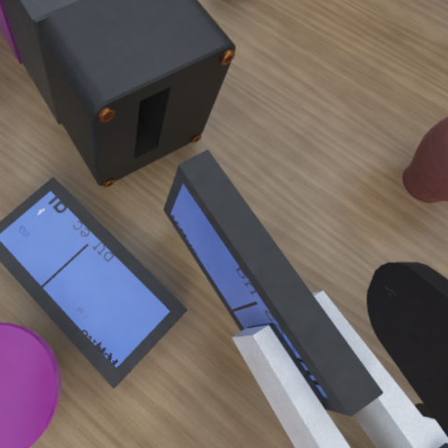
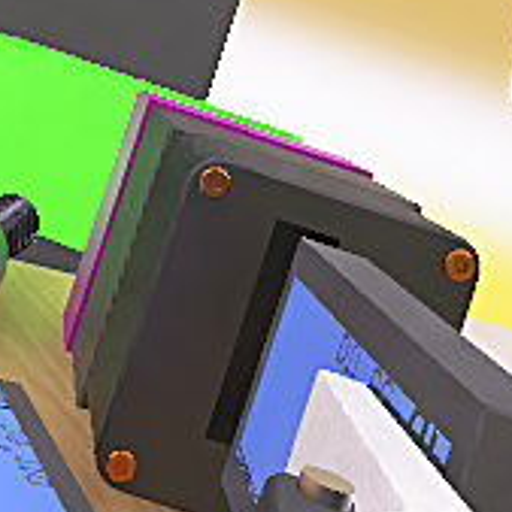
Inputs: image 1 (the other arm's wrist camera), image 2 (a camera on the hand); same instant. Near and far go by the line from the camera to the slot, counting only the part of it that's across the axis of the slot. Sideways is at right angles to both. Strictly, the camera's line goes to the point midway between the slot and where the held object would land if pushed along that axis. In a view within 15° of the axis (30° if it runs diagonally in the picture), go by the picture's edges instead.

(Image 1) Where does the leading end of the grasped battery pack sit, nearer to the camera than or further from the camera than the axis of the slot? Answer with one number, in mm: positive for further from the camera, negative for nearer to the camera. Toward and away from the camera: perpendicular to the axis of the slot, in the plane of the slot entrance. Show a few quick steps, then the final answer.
Image 1: leading end at (182, 183), slot at (150, 127)
Image 2: leading end at (293, 368), slot at (272, 338)
Let g be the gap along the axis, d the offset away from image 1's camera, and s the offset to the right in image 1
s ≈ -1.8 mm
In image 1 it looks 25.3 mm out along the axis: 0.91 g + 0.42 d = 25.3
In image 2 it looks 6.0 mm out along the axis: 0.32 g + 0.81 d + 0.5 s = 6.0
Solving: g = 29.2 mm, d = -3.0 mm
Answer: -3.0
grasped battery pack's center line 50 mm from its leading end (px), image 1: (257, 293)
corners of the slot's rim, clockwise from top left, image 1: (139, 101), (170, 86), (157, 147), (133, 159)
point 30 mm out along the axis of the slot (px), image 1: (188, 183)
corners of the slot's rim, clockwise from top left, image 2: (276, 218), (340, 239), (268, 459), (204, 437)
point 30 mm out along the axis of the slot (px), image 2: (305, 386)
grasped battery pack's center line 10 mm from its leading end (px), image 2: (305, 386)
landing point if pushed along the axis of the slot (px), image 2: (262, 323)
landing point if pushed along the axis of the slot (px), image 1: (144, 127)
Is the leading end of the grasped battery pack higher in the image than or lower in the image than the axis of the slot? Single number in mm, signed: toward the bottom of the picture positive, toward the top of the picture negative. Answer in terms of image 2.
-3.0
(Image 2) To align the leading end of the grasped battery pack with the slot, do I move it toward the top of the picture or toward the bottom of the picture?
down
